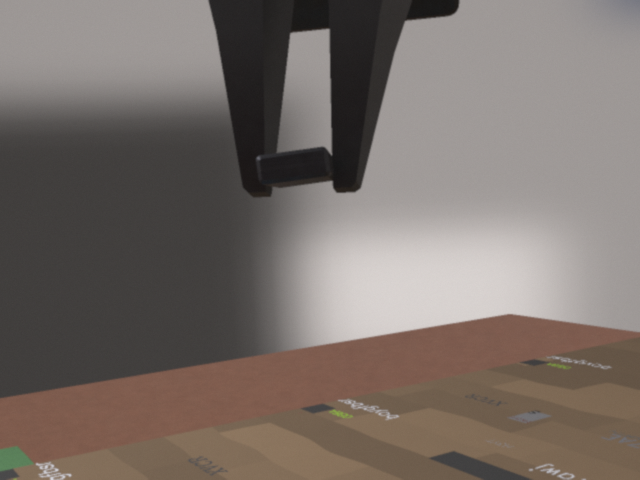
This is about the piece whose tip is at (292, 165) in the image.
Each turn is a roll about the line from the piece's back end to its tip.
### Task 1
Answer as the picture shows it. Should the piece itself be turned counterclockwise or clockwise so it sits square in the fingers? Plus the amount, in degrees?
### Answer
clockwise, 5°
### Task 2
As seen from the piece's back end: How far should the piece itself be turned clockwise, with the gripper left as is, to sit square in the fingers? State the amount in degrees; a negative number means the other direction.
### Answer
-5
